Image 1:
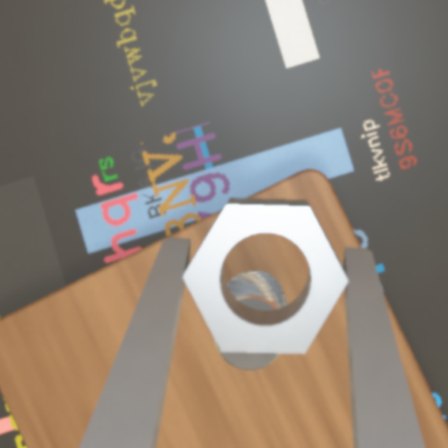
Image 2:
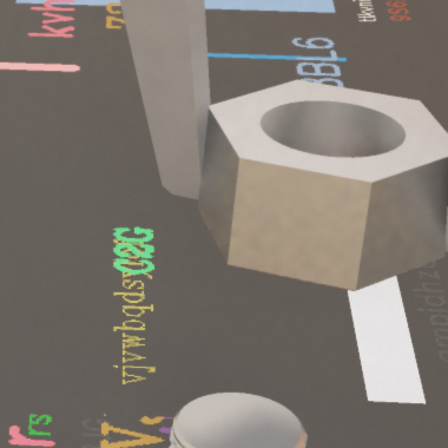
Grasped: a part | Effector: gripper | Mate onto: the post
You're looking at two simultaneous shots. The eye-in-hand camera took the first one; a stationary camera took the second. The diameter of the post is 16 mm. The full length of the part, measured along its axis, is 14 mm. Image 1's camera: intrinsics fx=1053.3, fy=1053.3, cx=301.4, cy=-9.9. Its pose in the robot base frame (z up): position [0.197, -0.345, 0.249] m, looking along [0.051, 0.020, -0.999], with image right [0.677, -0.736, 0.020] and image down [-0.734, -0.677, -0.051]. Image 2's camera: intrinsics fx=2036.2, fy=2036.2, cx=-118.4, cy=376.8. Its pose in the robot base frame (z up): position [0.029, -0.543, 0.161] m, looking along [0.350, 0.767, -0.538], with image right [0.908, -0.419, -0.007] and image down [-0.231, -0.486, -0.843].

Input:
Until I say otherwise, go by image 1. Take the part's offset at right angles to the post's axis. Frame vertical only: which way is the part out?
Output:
Toward the top
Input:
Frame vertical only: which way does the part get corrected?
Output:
Toward the bottom
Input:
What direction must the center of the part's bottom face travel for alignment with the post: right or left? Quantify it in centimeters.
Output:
0.4 cm left
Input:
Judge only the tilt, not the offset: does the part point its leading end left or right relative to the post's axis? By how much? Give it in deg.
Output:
0 deg
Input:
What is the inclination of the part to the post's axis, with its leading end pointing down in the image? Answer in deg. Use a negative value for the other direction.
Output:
3
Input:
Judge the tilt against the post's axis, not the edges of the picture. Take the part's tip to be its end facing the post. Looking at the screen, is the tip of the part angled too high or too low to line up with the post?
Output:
Too low
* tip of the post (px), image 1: (250, 333)
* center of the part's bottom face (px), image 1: (266, 266)
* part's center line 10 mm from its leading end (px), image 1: (265, 275)
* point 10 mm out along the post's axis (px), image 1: (248, 347)
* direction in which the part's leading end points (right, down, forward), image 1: [-0.02, 0.10, 1.00]
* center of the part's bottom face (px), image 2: (318, 234)
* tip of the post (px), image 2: (239, 426)
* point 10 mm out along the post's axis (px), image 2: (246, 353)
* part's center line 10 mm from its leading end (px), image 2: (328, 157)
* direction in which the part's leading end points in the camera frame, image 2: [-0.01, 0.86, 0.50]
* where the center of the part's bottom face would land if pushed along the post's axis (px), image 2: (302, 359)
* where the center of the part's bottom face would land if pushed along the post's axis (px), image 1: (267, 248)
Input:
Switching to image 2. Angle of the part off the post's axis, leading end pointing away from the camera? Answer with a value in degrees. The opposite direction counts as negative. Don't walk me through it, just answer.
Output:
-3
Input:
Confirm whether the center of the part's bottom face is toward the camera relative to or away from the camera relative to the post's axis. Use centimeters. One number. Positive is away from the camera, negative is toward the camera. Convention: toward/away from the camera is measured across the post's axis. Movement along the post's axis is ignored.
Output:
1.6
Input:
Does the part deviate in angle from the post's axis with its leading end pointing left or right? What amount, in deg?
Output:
1 deg left
